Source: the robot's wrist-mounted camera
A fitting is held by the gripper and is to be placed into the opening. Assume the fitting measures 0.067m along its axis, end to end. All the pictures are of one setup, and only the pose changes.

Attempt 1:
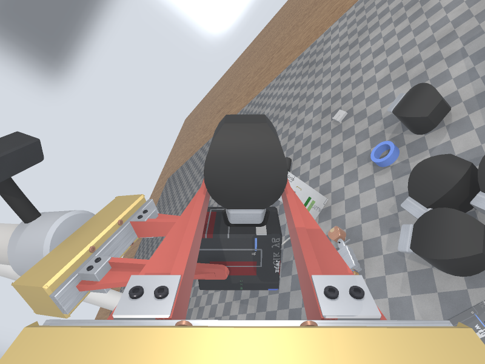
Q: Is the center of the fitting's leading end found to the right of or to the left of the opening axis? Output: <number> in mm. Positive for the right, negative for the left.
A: 0.0

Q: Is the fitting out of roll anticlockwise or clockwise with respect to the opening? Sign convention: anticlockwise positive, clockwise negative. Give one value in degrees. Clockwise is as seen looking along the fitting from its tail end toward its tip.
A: 0

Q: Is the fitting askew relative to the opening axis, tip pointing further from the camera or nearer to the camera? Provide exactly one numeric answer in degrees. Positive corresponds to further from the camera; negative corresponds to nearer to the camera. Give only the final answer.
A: 0

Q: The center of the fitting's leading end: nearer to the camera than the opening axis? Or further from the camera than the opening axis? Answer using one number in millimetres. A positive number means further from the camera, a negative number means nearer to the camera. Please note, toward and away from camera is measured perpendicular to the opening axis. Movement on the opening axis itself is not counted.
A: 0.0

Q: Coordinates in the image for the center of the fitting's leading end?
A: (245, 217)

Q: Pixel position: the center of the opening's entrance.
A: (245, 217)

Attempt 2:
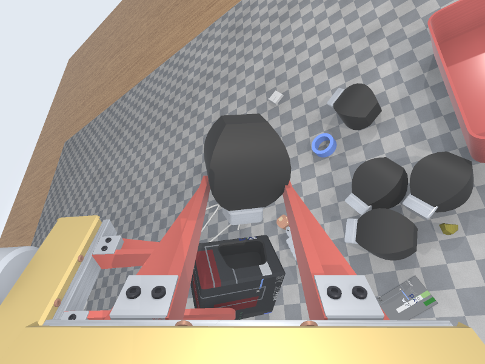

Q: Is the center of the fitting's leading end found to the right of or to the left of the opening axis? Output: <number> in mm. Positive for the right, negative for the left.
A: -4.6

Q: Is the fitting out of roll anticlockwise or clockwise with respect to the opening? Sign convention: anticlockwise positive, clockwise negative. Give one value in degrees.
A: -6

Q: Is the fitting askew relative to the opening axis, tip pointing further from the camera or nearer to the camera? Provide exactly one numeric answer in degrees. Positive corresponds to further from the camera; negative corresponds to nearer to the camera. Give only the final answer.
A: -8

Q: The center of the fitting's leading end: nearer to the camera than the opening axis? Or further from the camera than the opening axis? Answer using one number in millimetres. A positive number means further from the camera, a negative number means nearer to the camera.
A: 14.9

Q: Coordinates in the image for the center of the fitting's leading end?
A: (244, 217)

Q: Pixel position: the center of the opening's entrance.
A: (244, 253)

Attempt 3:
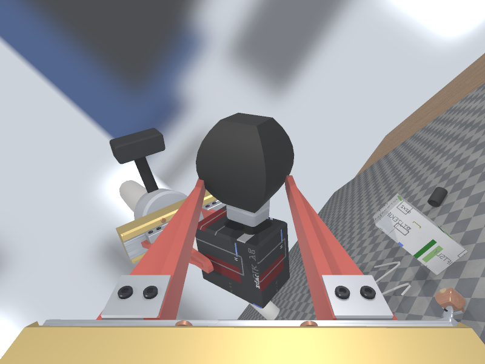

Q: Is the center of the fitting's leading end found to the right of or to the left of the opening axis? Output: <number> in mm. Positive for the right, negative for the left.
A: -0.5

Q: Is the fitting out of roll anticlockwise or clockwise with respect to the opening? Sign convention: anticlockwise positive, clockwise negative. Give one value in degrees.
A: 8

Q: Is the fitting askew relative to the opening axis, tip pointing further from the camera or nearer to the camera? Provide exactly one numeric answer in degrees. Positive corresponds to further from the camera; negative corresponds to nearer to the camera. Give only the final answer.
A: 5

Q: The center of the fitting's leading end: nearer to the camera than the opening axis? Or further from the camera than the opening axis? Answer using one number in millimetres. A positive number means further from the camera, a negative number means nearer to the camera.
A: 3.3

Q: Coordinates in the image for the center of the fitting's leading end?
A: (245, 216)

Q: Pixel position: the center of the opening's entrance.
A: (247, 222)

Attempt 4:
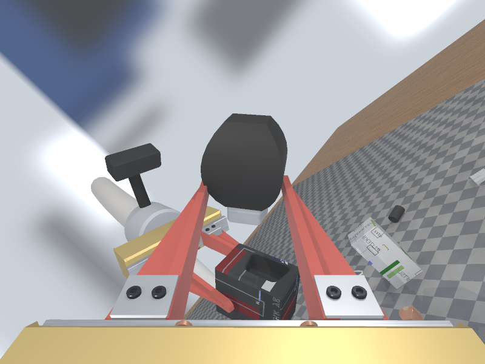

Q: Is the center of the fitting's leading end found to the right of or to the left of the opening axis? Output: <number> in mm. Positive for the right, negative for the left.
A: -15.8

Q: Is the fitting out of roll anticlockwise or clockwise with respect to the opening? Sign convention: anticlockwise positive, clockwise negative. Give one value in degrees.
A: 20

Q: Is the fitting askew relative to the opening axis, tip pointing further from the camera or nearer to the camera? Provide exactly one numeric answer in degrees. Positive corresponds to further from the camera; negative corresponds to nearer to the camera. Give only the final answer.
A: 0

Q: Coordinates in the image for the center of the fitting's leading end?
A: (245, 217)

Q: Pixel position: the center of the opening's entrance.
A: (265, 267)

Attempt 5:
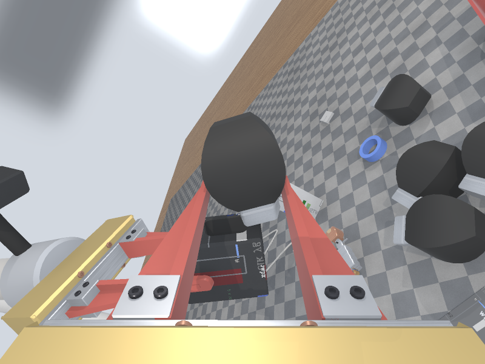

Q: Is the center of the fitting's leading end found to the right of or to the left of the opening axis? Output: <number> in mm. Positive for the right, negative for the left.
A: 23.4

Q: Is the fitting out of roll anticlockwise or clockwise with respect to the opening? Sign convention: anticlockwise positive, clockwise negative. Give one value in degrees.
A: -2

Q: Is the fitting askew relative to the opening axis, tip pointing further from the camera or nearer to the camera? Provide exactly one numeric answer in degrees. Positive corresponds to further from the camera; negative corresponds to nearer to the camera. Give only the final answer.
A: -5

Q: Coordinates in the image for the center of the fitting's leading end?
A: (261, 217)

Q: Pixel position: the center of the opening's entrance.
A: (226, 224)

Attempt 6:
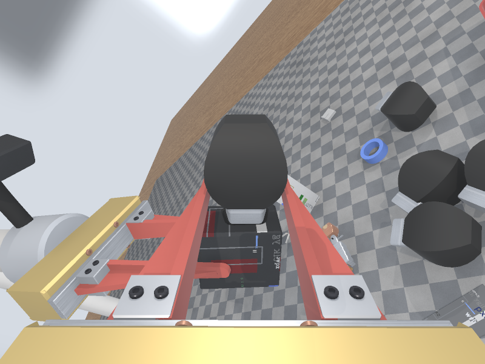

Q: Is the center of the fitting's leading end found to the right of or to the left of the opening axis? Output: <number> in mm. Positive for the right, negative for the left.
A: 0.4

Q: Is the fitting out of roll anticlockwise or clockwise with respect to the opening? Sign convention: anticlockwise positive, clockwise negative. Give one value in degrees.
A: -3

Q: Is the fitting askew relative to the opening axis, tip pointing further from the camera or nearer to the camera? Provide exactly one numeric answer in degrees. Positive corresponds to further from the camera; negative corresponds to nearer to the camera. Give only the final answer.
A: 0

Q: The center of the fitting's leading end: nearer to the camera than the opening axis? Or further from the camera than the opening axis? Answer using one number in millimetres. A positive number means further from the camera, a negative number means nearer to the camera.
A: -2.3

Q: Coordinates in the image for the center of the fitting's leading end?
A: (245, 217)

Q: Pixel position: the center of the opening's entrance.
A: (245, 215)
